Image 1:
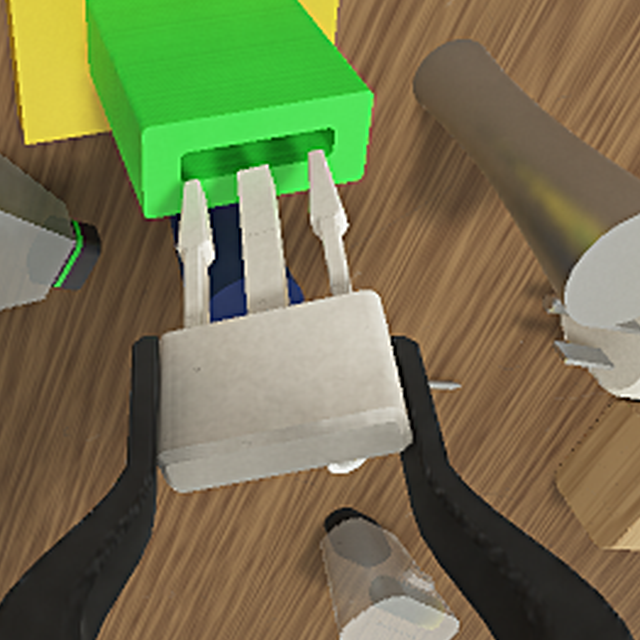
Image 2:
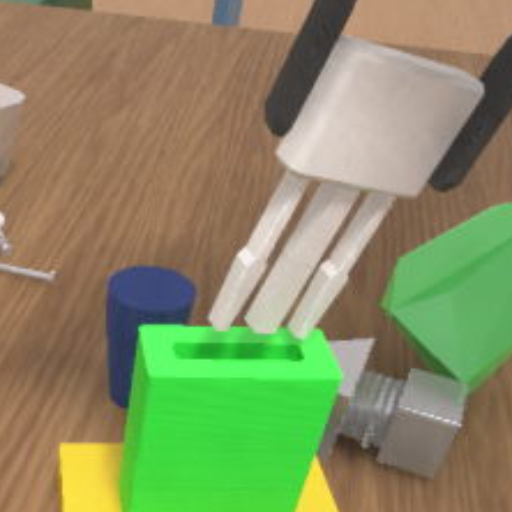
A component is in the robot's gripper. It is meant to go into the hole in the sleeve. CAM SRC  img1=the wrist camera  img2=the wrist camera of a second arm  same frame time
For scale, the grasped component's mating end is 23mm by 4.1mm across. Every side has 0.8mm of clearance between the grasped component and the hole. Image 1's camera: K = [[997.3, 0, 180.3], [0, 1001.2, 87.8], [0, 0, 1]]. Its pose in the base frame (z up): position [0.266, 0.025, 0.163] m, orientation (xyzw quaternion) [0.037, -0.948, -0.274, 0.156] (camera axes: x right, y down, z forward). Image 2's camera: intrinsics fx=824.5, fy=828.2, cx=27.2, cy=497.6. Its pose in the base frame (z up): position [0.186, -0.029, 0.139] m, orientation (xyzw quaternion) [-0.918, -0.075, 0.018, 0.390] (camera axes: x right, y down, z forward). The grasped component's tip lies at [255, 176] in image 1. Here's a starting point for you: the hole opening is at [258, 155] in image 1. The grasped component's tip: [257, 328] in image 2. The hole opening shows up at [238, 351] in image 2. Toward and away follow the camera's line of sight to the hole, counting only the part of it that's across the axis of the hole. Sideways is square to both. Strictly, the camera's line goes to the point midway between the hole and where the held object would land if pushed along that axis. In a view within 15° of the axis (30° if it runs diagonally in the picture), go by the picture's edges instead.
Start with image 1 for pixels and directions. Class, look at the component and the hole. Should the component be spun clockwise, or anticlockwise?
clockwise

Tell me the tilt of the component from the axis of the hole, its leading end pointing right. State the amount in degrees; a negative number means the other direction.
14

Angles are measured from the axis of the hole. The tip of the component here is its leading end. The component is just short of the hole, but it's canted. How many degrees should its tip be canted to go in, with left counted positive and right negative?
+14°

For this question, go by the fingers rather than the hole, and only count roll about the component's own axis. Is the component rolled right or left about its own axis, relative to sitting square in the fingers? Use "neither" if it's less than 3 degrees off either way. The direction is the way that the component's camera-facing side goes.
Left

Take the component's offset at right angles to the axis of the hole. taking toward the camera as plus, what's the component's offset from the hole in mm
+1.6 mm

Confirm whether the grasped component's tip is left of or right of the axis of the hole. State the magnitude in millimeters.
Left, 1.9 mm

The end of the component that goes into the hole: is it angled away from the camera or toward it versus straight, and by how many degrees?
Away from the camera, 7°

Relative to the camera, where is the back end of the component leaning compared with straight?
Toward the camera
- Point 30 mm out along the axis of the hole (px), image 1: [338, 294]
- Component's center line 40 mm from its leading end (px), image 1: [278, 400]
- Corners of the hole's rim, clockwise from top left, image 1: [180, 153], [335, 126], [332, 156], [180, 184]
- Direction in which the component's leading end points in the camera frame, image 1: [0.00, -0.55, 0.84]
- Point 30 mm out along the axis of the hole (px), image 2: [275, 196]
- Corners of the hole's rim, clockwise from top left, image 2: [171, 342], [298, 343], [306, 361], [175, 359]
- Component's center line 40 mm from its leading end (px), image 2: [385, 111]
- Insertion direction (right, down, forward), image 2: [-0.03, 0.72, 0.69]
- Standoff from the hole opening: 5.4 mm
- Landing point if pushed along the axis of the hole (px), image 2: [251, 353]
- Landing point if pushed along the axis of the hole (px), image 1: [243, 154]
